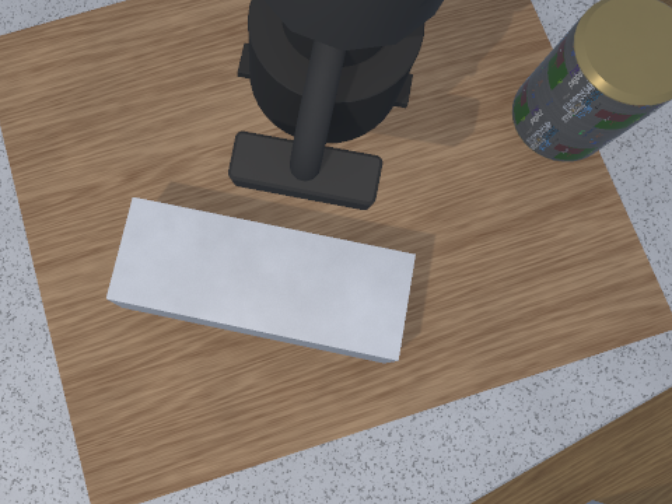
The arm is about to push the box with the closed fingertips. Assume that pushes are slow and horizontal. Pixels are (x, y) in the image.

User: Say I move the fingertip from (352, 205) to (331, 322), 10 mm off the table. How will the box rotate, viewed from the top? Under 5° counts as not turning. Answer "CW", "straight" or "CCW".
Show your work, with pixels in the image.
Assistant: In the image, it goes mostly down.
The center of mass is at (261, 282).
The push's line passes right of the center of mass.
Pushing down, right of the center of mass, turns it clockwise.
Answer: CW
